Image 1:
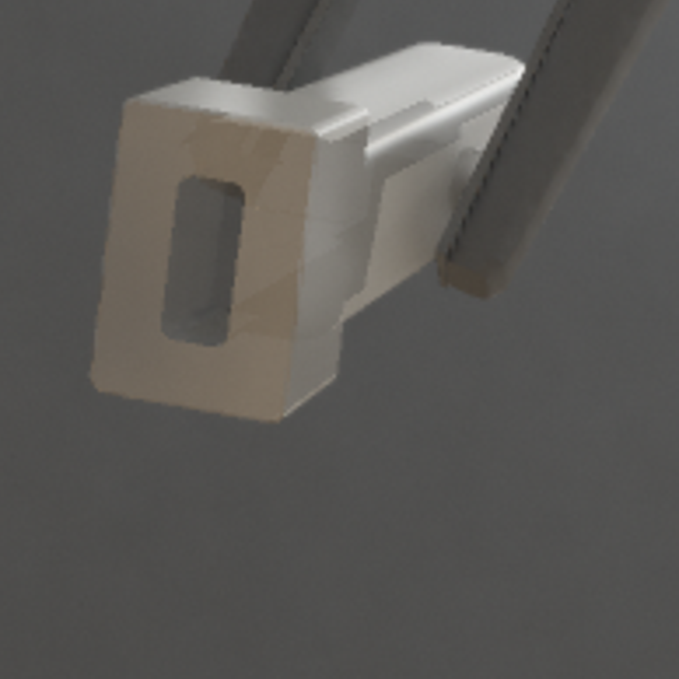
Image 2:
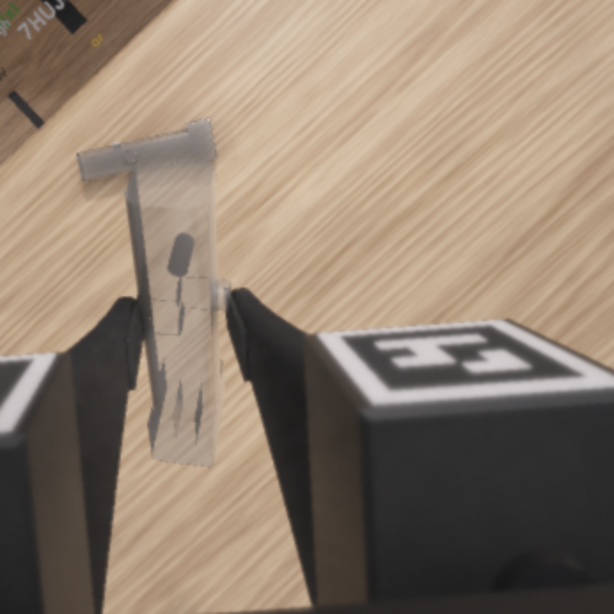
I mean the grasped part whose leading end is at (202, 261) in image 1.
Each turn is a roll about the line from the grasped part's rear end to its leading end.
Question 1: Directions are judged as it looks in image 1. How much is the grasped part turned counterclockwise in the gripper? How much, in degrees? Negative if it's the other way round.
13

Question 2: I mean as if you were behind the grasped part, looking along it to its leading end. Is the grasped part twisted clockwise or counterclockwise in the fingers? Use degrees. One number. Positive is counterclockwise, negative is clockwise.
-13

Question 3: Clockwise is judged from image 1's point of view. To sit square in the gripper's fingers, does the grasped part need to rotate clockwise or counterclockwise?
Clockwise
